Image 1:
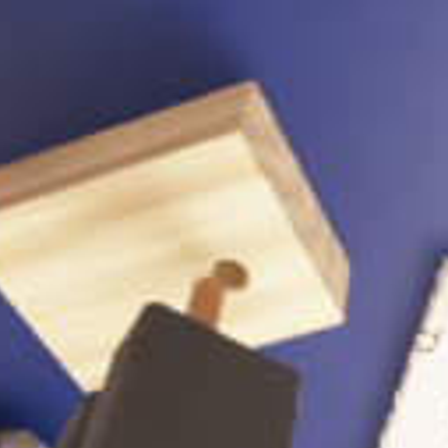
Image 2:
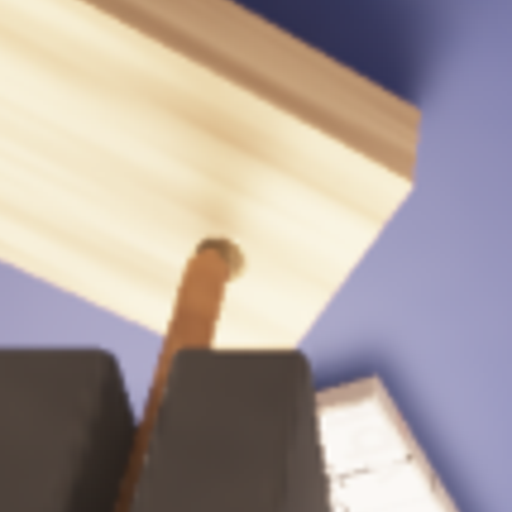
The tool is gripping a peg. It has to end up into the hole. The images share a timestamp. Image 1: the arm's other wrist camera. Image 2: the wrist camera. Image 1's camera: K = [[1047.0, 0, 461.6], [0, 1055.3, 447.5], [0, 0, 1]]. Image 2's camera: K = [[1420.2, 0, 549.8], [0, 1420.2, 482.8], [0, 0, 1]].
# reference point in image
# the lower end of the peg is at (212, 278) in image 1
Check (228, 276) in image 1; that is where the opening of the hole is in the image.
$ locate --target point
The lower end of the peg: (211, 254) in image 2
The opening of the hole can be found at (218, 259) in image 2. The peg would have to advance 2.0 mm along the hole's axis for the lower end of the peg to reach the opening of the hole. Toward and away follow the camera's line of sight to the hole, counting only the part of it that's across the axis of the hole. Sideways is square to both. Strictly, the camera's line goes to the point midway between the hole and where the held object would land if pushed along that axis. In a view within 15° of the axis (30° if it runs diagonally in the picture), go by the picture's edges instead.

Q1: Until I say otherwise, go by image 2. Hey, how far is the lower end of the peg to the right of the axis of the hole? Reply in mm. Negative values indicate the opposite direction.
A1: -0.8

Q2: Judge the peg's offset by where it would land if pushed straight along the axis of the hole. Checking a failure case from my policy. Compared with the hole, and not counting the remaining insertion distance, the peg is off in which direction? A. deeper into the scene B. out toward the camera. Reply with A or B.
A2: B

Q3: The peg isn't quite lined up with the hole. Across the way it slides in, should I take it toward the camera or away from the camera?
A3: away

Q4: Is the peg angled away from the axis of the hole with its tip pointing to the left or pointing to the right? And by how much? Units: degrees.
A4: 0°

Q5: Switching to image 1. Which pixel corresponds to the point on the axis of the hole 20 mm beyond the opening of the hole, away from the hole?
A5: (204, 373)

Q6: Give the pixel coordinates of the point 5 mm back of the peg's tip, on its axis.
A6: (206, 300)

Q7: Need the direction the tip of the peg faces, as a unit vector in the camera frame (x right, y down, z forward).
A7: [0.00, -0.73, 0.69]

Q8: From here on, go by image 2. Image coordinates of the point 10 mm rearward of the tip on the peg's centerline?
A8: (195, 317)

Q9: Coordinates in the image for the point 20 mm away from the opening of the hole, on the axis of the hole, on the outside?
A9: (184, 389)

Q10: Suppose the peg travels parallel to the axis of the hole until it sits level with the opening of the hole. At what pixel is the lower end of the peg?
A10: (215, 242)

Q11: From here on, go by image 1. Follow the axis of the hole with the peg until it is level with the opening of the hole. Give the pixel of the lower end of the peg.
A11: (215, 269)

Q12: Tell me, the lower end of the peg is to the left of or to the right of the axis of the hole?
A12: left

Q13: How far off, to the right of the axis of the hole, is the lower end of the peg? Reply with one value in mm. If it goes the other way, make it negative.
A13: -2.1
